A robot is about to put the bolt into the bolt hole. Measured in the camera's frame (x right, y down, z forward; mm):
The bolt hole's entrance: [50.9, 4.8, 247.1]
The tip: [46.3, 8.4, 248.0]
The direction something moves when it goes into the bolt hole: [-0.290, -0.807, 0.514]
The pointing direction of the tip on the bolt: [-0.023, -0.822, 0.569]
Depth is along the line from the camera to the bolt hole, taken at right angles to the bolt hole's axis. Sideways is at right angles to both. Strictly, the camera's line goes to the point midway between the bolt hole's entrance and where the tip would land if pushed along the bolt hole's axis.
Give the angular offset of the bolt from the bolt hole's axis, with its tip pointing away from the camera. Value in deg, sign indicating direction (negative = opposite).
7.9
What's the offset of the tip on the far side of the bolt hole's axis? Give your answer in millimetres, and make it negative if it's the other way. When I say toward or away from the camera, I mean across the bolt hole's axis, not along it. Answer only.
0.6
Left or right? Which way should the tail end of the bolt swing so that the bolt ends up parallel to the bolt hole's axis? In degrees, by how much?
right, 13.6 deg
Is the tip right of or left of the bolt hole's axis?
left
